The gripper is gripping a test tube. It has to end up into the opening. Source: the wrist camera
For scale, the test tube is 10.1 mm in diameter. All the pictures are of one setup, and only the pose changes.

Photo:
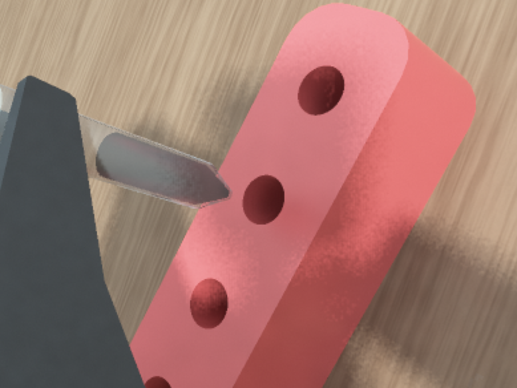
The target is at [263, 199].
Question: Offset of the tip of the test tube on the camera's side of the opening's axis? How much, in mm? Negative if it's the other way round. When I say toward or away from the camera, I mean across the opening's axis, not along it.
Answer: -3.7
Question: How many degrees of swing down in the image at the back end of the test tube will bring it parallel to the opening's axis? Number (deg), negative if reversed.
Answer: 0
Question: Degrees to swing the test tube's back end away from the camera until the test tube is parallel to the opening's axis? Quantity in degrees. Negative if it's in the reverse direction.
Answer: 0
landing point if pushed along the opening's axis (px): [248, 201]
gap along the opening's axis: 7.2 mm

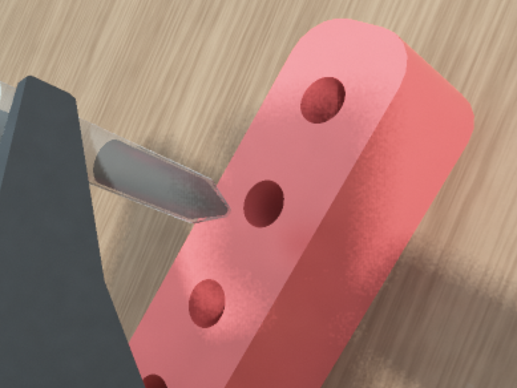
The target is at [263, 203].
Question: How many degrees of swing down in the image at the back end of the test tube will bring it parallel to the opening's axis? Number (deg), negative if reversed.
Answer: 1
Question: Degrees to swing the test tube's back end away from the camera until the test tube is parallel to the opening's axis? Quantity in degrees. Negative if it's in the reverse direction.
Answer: 0
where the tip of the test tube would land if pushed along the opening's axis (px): [258, 224]
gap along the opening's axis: 11.2 mm

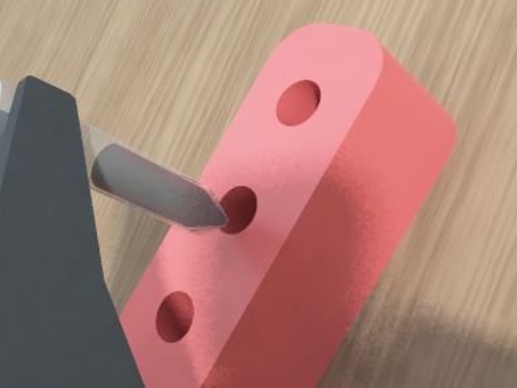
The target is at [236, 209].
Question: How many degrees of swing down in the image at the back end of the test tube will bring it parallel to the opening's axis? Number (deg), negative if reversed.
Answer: -2
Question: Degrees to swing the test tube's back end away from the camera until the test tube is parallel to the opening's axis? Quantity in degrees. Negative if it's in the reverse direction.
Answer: 2
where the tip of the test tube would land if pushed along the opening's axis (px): [229, 224]
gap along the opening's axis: 1.9 mm

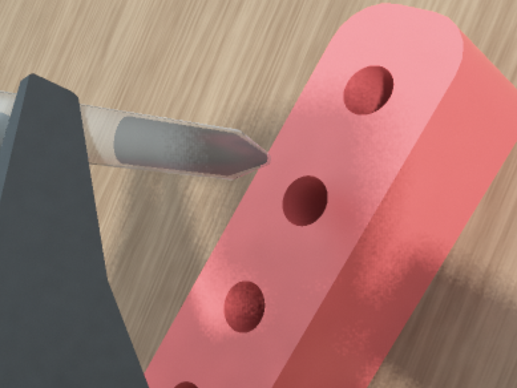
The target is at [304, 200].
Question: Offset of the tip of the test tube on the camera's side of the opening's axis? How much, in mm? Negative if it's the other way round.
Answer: -3.8
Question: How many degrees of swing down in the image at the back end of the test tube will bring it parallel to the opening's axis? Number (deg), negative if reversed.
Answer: -14
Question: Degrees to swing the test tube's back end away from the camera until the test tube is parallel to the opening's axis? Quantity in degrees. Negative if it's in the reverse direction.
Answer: -5
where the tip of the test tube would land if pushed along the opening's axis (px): [300, 176]
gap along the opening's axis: 12.1 mm

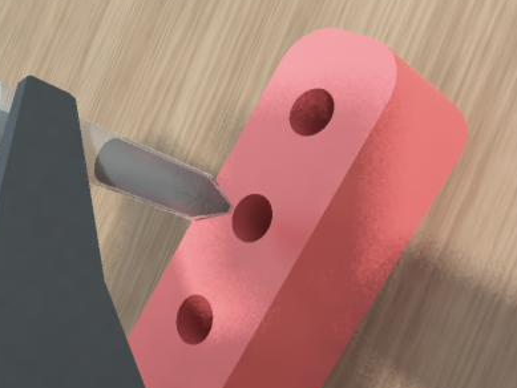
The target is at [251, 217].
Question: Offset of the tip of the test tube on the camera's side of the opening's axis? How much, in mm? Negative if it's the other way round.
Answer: 0.0
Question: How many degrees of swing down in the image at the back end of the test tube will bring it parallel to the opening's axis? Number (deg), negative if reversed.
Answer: 0
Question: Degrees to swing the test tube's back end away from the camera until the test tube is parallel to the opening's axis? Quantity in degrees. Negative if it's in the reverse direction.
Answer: 0
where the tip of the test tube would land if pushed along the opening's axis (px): [251, 217]
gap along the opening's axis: 8.0 mm

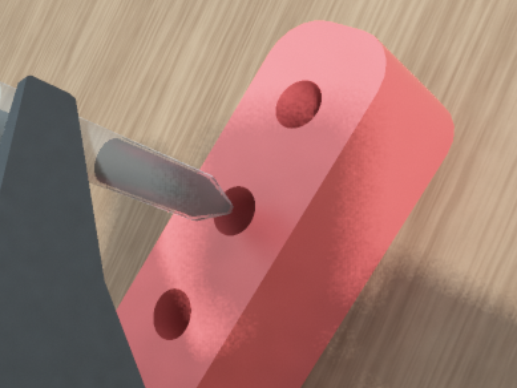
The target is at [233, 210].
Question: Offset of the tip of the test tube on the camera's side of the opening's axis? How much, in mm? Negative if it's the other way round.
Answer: 0.1
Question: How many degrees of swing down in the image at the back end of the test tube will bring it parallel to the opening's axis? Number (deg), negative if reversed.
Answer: -3
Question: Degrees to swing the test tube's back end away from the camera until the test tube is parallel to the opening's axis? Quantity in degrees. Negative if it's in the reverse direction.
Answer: -1
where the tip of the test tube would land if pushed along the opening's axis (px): [234, 211]
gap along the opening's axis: 2.0 mm

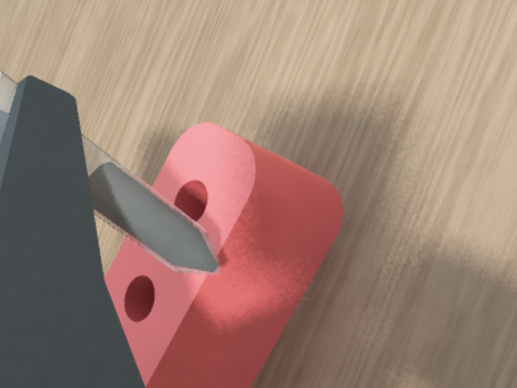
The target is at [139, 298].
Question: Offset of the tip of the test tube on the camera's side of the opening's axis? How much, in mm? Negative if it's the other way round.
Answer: 28.3
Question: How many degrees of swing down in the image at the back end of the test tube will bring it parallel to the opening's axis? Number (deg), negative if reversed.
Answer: 15
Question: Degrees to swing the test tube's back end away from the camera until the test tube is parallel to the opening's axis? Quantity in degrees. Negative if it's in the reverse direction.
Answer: -2
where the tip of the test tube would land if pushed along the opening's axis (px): [235, 275]
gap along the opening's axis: 6.1 mm

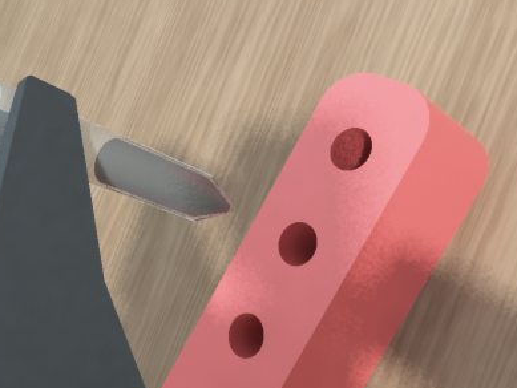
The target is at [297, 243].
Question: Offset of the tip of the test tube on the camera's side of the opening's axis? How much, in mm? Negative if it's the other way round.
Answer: 2.7
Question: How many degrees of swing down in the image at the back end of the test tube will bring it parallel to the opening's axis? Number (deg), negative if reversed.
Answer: 0
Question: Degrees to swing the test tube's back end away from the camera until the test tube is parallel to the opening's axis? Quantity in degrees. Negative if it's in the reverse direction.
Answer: 0
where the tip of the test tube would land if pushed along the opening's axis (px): [308, 240]
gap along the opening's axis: 30.4 mm
